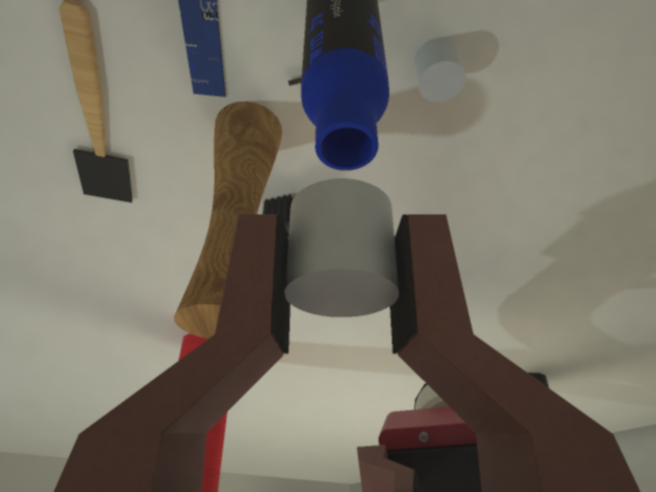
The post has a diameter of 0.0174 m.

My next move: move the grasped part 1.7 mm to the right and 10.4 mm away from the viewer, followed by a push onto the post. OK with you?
Not yet. Tilt the grasped part's rear end 4° toward the viewer, pivoting on its leading end. Then make that move, and slide it straight on.
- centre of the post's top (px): (346,148)
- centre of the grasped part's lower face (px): (341,210)
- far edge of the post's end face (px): (347,171)
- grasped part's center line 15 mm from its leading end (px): (341,273)
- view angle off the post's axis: 41°
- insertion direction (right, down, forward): [0.00, -0.81, 0.59]
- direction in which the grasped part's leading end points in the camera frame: [0.01, -0.85, 0.53]
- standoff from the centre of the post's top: 30.8 mm
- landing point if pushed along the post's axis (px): (339,117)
